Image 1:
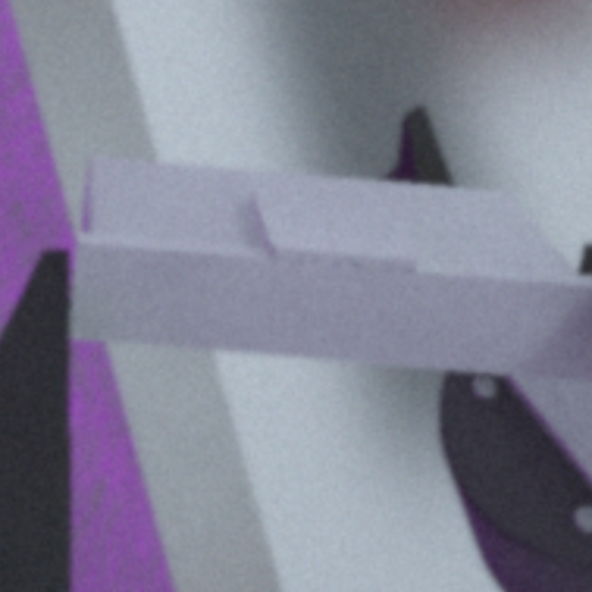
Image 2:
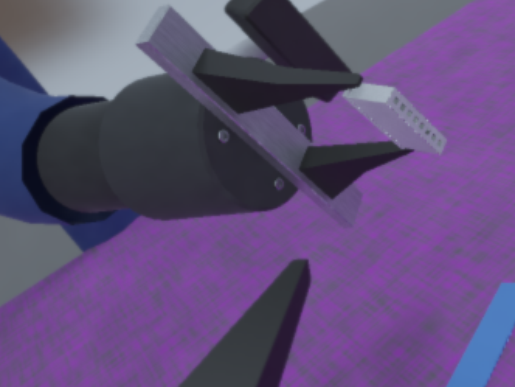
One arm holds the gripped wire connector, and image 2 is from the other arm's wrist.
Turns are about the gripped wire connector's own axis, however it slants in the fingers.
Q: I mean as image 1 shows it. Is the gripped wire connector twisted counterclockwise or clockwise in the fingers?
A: Clockwise
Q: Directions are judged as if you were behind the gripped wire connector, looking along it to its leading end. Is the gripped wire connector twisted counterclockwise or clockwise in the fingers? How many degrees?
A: 5 degrees clockwise
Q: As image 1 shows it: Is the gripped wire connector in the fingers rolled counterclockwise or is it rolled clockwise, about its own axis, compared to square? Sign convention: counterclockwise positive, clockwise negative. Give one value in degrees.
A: -5
